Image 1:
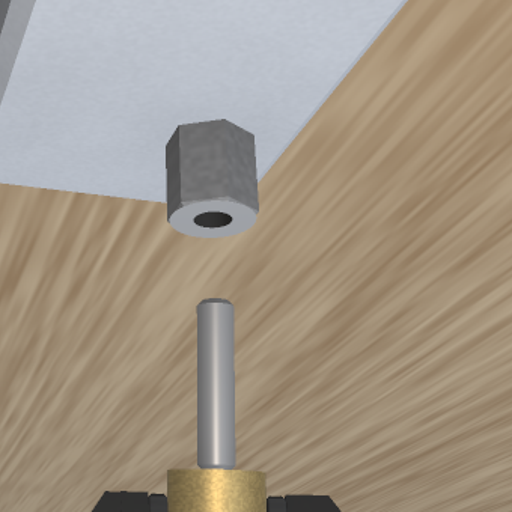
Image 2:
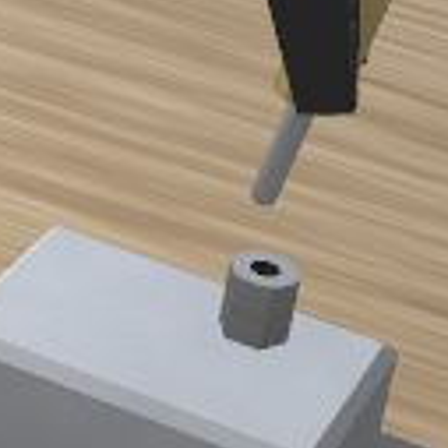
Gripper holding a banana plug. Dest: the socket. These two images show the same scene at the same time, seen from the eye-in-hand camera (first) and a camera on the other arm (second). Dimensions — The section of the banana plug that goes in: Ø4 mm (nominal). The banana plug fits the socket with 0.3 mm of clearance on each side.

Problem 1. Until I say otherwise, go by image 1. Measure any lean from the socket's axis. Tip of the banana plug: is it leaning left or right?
Right.
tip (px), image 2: (261, 200)
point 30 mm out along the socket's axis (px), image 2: (303, 84)
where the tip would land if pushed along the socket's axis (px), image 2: (247, 266)
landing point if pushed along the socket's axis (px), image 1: (211, 210)
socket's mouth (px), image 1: (212, 219)
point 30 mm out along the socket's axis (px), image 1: (224, 482)
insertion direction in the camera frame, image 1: [0.02, -0.88, 0.48]
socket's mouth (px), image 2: (265, 268)
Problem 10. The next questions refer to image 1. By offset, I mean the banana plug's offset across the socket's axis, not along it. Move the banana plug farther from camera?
Yes
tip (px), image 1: (215, 300)
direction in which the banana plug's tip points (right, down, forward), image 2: [-0.32, 0.85, 0.42]
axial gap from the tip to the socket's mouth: 11.0 mm
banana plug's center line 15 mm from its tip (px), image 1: (216, 441)
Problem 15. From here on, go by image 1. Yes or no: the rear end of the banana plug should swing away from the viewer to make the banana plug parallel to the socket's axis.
no
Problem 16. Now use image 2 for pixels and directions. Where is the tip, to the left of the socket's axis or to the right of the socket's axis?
left
